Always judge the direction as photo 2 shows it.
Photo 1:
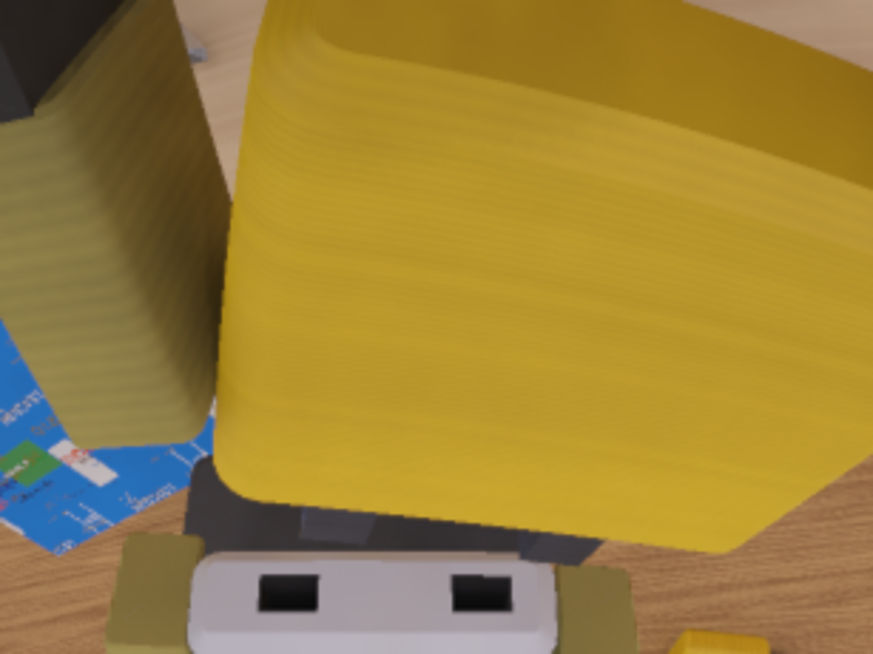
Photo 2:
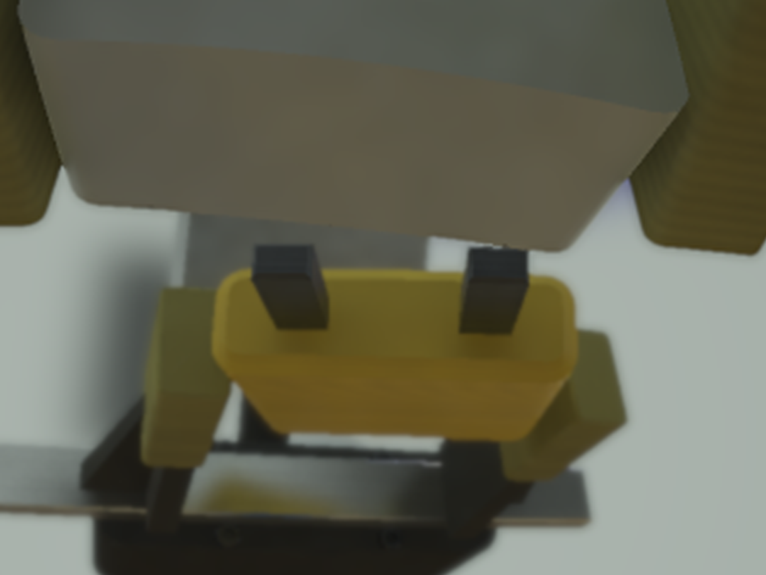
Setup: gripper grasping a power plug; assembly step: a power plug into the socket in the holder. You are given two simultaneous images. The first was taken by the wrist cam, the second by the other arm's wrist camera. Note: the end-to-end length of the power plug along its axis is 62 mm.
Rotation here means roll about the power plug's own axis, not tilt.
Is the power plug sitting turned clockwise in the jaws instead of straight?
Yes
